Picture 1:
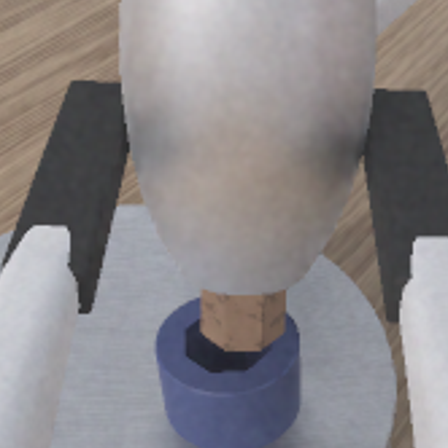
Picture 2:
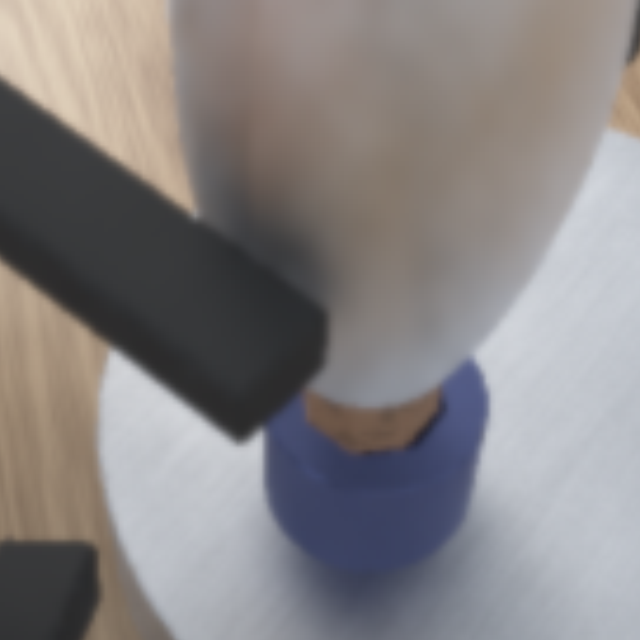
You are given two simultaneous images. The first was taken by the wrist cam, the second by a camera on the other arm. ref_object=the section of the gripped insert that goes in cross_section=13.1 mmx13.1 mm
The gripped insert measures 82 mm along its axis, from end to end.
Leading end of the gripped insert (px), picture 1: (242, 323)
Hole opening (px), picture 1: (227, 340)
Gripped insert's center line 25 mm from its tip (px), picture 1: (244, 204)
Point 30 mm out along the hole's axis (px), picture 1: (215, 202)
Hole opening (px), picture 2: (377, 395)
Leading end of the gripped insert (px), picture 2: (368, 396)
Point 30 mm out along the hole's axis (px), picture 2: (398, 196)
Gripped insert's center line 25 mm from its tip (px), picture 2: (382, 246)
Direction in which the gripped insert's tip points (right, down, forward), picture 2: [-0.07, 0.55, 0.83]
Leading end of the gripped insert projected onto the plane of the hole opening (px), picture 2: (366, 414)
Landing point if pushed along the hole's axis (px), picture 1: (243, 337)

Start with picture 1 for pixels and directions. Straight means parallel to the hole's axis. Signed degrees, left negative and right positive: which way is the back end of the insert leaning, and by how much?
+3.7°

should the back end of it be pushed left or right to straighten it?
left

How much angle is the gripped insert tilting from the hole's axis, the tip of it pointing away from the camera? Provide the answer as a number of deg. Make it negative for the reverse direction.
-2.0

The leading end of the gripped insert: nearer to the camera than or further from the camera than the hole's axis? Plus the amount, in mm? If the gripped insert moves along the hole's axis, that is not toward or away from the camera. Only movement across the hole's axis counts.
0.4 mm further

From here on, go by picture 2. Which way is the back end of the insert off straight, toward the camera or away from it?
Toward the camera, by 4.2°.
